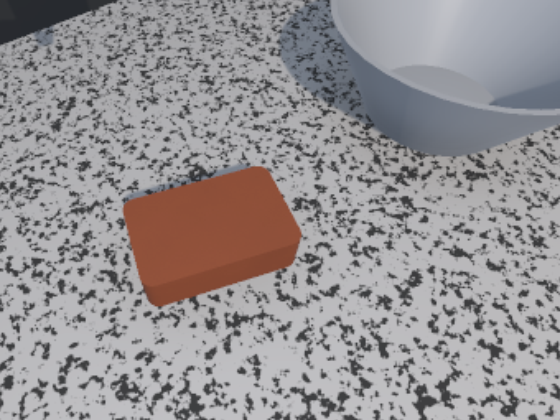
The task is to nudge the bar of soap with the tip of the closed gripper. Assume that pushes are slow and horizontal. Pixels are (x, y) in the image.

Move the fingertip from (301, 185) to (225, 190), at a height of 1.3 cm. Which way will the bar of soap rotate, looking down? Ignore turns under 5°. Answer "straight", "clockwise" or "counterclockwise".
counterclockwise

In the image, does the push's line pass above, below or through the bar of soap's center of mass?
Above it
